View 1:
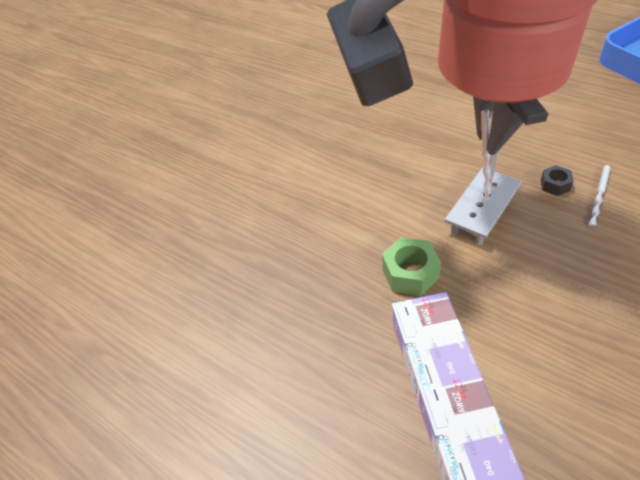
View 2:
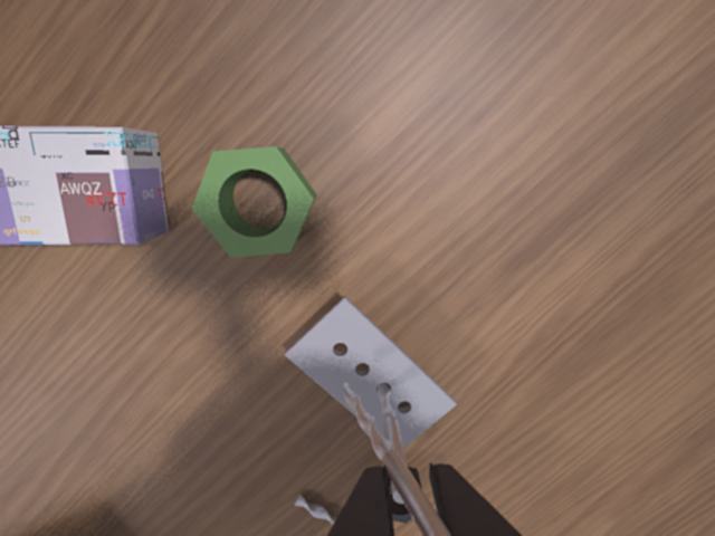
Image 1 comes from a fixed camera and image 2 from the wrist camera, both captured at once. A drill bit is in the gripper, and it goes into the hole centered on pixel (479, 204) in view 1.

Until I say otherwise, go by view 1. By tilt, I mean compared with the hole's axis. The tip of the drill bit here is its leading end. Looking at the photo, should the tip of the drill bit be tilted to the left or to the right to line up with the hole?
To the left.

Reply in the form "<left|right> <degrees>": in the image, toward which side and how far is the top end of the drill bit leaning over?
left 9.2

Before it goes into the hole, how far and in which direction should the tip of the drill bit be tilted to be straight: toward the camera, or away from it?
15.2° away from the camera

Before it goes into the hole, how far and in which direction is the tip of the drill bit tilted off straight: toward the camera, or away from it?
15.2° toward the camera

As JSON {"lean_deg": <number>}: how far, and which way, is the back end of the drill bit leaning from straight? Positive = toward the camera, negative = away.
{"lean_deg": -15.2}

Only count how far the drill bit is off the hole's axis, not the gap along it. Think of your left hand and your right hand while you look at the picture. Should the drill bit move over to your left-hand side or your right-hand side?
It should move over to the left-hand side.

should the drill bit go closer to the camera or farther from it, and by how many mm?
farther from the camera, 4.1 mm

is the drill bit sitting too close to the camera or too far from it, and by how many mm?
too close to the camera, 4.1 mm
